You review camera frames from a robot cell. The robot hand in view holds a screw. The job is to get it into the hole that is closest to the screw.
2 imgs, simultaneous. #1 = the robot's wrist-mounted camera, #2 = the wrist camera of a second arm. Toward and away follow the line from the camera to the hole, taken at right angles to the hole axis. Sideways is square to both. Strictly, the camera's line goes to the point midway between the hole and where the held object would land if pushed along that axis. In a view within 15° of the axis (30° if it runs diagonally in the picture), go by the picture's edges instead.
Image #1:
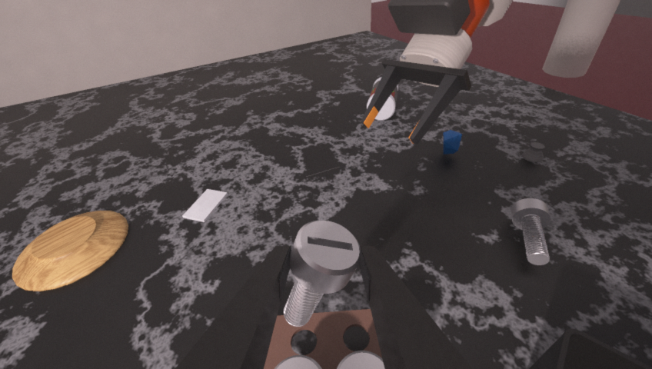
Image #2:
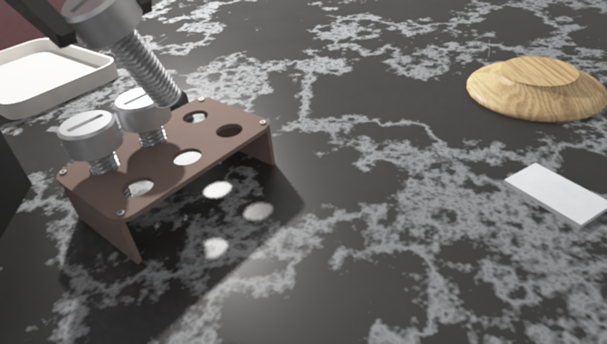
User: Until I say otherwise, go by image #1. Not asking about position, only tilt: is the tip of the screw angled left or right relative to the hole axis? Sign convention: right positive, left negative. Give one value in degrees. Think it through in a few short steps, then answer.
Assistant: Tip at (296, 313)
50 mm back along its center line: (322, 260)
If it were straight, that would be at (283, 259)
The difference has a component of 37.6 px right
At about 2.18 px/mm, that's 37.6 / 2.18 = 17.2 mm
Its tail end leans asin(17.2 / 50) = 20° that way, so its tip points left
So: -20
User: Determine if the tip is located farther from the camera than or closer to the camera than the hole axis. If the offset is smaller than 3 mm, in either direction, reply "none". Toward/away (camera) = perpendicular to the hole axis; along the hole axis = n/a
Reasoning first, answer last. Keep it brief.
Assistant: Image #1: tip at (296, 313), hole at (303, 341)
Image #2: tip at (168, 98), hole at (186, 156)
Let g be the gap along the axis, d the offset away from image #1's camera, and s the offset to the right in image #1
s ≈ 0.2 mm
In image #1 it looks 14.5 mm out along the axis: 0.4 g + 0.92 d = 14.5
In image #2 it looks 32.2 mm out along the axis: 0.85 g - 0.37 d - 0.38 s = 32.2
Solving: g = 37.7 mm, d = -0.6 mm
So: none
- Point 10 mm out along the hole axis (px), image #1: (302, 334)
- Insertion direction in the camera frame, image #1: [0.07, 0.77, 0.64]
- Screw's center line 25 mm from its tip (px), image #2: (141, 63)
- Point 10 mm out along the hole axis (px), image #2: (182, 142)
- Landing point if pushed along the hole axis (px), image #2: (185, 156)
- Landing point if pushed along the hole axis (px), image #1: (304, 342)
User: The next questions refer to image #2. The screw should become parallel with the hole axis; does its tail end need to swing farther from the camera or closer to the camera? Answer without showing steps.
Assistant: Farther
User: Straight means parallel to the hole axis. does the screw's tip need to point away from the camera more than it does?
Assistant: no
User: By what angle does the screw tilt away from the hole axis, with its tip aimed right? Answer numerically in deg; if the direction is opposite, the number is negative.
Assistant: 18
